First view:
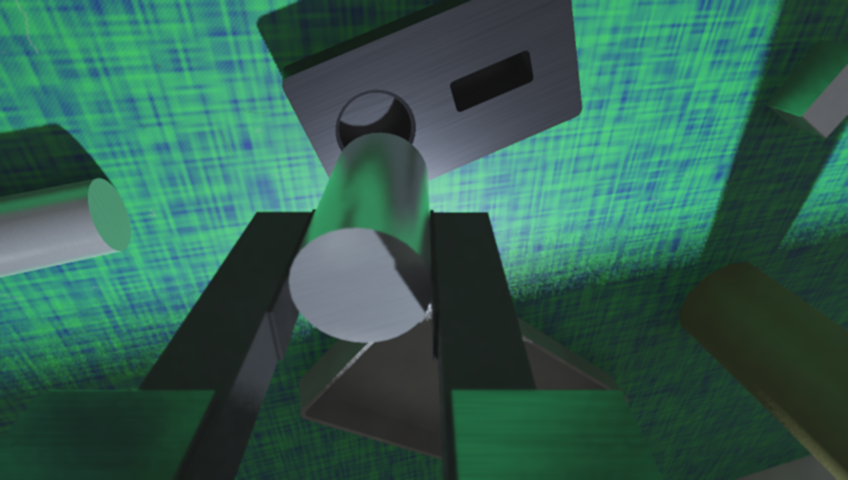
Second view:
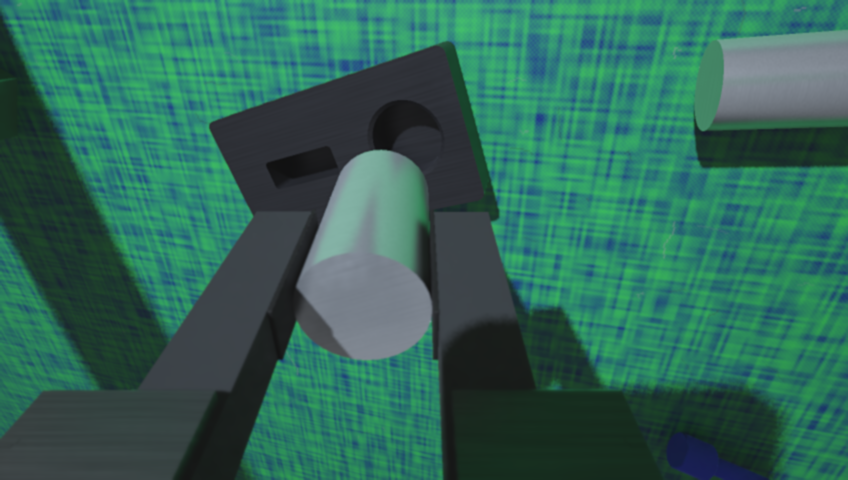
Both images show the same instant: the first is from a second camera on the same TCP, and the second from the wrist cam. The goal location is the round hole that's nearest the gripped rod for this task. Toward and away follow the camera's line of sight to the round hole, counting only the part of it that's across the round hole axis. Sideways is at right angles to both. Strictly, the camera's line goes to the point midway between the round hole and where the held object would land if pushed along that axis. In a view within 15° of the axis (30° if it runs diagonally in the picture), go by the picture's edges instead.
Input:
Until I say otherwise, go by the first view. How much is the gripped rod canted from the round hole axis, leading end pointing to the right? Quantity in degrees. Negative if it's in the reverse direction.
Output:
+12.9
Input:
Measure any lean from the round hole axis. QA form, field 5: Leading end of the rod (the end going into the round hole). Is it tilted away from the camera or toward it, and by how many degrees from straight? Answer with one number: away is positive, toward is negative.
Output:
7.8°
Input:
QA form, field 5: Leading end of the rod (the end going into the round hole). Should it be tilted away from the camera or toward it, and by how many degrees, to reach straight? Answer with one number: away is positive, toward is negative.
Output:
-7.8°
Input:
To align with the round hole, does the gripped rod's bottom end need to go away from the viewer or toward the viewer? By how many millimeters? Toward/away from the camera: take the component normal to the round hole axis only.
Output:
5 mm away
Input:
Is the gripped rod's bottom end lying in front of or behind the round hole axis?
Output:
In front
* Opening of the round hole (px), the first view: (376, 131)
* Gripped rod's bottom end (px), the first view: (381, 178)
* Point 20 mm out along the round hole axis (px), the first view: (386, 150)
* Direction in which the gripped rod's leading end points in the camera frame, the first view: [-0.01, -0.52, 0.85]
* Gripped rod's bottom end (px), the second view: (382, 194)
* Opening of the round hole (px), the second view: (405, 141)
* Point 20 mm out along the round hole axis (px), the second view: (389, 156)
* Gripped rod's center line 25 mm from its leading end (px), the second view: (375, 234)
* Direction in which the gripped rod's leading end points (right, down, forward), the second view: [-0.01, -0.52, 0.85]
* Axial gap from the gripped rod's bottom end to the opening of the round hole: 48 mm
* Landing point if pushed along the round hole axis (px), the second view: (421, 149)
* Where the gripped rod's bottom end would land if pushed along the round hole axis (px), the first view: (358, 126)
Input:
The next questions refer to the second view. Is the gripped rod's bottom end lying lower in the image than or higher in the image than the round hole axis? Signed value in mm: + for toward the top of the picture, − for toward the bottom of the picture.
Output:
-3
